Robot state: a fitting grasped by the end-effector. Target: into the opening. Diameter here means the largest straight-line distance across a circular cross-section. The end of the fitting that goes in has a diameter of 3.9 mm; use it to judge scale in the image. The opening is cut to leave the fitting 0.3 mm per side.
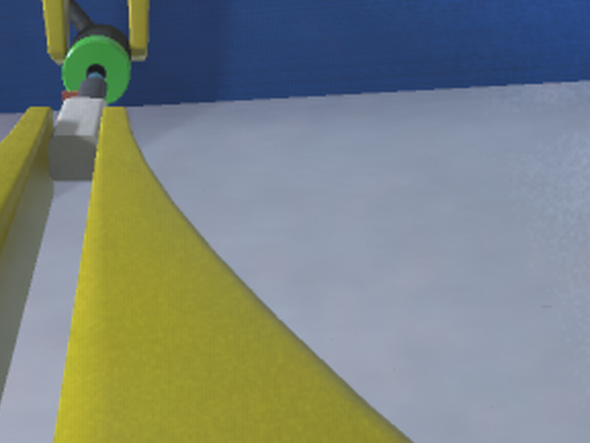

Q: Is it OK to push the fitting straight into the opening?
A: Yes. It's lined up and straight, so guide it straight in.
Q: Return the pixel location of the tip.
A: (95, 80)
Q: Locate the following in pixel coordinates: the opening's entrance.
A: (96, 73)
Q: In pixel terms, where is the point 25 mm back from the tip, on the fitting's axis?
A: (87, 108)
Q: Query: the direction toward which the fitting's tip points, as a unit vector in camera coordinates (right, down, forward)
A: [0.01, -0.20, 0.98]
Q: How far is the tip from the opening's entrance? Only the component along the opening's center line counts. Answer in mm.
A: Unclear when looking along the axis: about 0 to 16 mm. A side view would settle it.
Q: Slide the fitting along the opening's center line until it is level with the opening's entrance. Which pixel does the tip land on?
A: (97, 73)
